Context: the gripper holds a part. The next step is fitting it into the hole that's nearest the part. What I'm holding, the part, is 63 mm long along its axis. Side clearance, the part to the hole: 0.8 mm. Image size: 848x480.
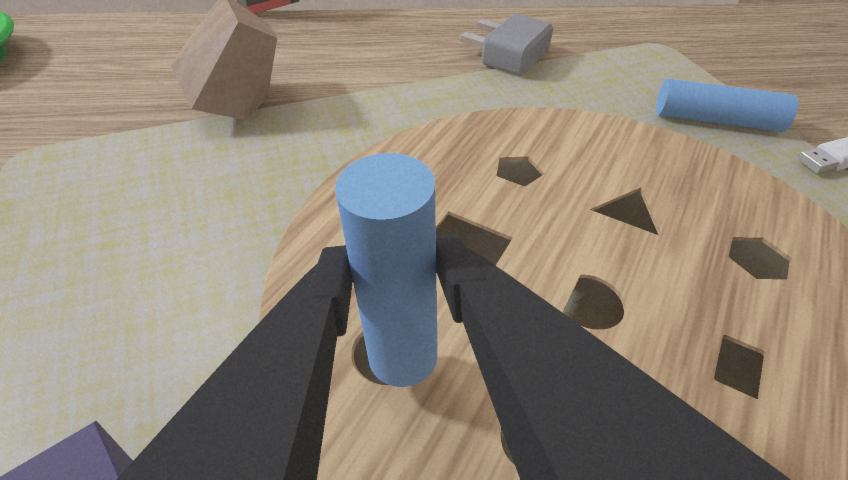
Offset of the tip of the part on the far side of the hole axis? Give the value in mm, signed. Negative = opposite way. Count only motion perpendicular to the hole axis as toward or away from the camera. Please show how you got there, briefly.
Leading end at (403, 355), hole at (388, 352)
Gap along the axis ≈ 9.7 mm
Pushed straight in, it lands at (402, 372)
Its miss has a component of 20.6 px to the near side
Scale that way ≈ 2.98 px/mm
Offset = 20.6 / 2.98 = 6.9 mm
So: -6.9
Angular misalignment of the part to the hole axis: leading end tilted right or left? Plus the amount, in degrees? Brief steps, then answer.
Leading end at (403, 355)
50 mm back along its center line: (390, 231)
If it were straight, that would be at (405, 229)
The difference has a component of 15.5 px left
At about 4.75 px/mm, that's 15.5 / 4.75 = 3.3 mm
Its tail end leans asin(3.3 / 50) = 4° that way, so its leading end points right
So: Right, 4°
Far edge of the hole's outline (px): (388, 323)
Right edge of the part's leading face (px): (437, 353)
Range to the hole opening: 16.5 cm
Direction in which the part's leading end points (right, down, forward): [0.04, 0.68, 0.73]
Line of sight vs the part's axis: 31°
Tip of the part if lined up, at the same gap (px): (388, 334)
